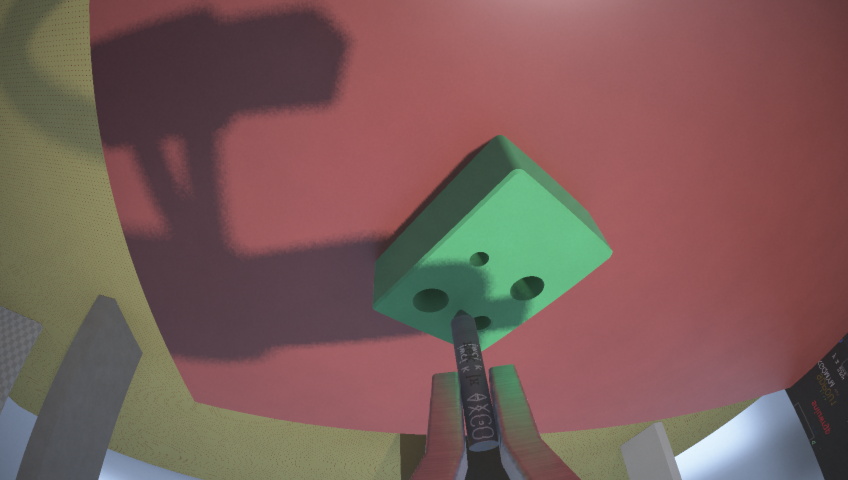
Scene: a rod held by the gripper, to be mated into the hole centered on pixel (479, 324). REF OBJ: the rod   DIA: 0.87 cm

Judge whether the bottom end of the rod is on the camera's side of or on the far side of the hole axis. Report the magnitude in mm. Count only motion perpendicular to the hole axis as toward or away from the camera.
Camera's side, 12.0 mm
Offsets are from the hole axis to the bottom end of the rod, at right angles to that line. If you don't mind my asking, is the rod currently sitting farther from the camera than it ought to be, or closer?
closer
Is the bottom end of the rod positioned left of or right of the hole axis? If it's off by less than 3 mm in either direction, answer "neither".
Left
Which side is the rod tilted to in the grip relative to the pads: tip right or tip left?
Left
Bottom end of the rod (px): (460, 311)
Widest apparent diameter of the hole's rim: 24 px
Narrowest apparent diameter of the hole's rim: 14 px
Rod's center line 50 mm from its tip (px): (483, 442)
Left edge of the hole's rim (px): (468, 326)
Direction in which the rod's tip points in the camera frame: [-0.07, -0.64, 0.77]
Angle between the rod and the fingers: 16.9°
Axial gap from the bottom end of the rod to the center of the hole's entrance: 1.5 mm
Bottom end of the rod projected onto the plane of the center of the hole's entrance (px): (460, 308)
